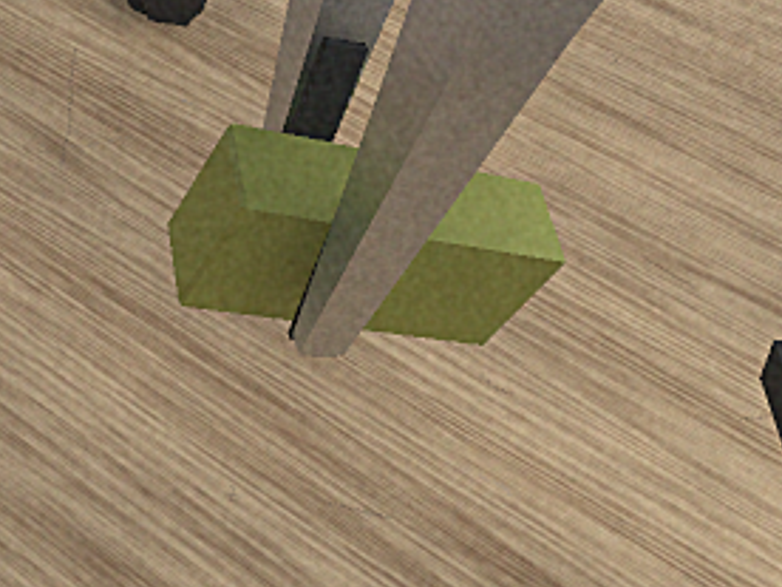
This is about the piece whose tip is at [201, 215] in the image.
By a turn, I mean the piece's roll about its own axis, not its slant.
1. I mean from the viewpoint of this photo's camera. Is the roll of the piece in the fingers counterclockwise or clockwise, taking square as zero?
Clockwise

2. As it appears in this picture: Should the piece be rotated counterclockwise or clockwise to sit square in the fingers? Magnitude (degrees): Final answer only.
Counterclockwise, 16 degrees
